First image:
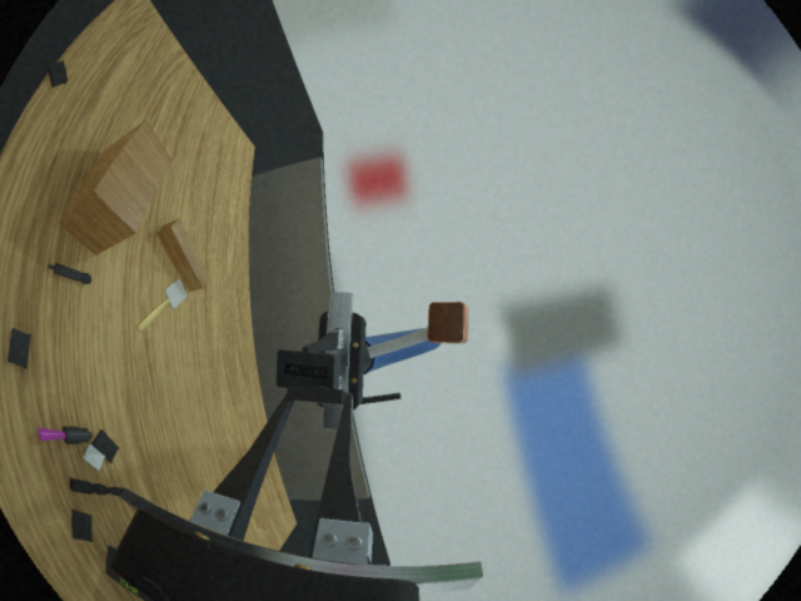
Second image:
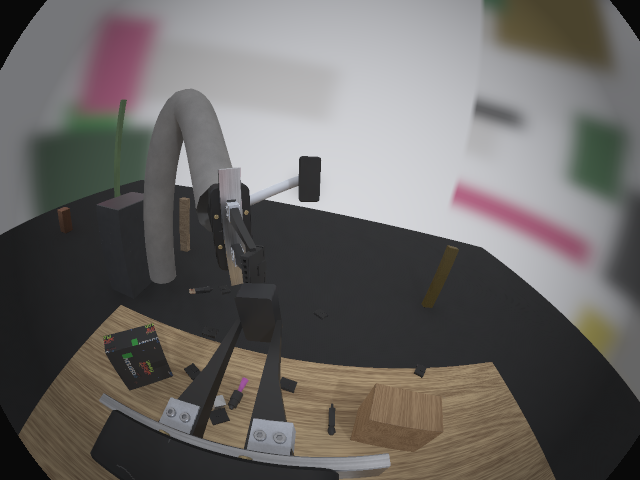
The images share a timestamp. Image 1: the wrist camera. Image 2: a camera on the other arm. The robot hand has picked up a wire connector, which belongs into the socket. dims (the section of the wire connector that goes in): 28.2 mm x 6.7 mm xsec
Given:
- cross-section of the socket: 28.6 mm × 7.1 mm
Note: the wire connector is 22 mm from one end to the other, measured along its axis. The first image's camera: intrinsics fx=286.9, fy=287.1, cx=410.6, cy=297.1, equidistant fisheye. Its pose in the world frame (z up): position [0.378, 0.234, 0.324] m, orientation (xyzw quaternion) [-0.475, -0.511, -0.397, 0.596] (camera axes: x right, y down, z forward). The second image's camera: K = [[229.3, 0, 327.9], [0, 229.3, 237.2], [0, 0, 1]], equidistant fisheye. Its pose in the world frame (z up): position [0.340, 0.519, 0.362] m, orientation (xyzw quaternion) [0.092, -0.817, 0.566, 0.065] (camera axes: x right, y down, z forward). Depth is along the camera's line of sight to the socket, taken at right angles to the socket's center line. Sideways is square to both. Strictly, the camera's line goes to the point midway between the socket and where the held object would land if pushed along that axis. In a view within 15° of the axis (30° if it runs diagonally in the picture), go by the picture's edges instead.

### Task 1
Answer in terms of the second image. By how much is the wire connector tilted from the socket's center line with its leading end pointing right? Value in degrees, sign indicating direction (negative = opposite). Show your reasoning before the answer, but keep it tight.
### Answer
Leading end at (245, 275)
20 mm back along its center line: (260, 264)
If it were straight, that would be at (253, 261)
The difference has a component of 6.7 px right
At about 1.3 px/mm, that's 6.7 / 1.3 = 5.2 mm
Its tail end leans asin(5.2 / 20) = 15° that way, so its leading end points left
Answer: -15
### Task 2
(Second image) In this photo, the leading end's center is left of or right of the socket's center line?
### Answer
Left
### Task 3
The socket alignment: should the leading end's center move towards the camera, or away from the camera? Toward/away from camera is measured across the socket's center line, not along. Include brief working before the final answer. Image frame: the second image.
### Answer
The second image: leading end at (245, 275), socket at (263, 305)
The first image: leading end at (327, 398), socket at (305, 370)
Let g be the gap along the axis, d the offset away from the second image's camera, and s the offset to the right in the second image
s ≈ -20.0 mm
In the second image it looks 14.6 mm out along the axis: 0.67 g - 0.74 d - 0.07 s = 14.6
In the first image it looks -7.9 mm out along the axis: 0.36 g + 0.92 d + 0.17 s = -7.9
Solving: g = 10.0 mm, d = -8.8 mm
Answer: Away
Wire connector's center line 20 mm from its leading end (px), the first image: (314, 395)
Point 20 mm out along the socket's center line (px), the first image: (293, 373)
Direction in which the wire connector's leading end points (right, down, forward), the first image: [0.06, 0.40, 0.91]
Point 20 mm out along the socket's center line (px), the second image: (270, 288)
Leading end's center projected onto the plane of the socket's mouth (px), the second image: (241, 283)
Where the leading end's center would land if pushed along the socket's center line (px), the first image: (332, 395)
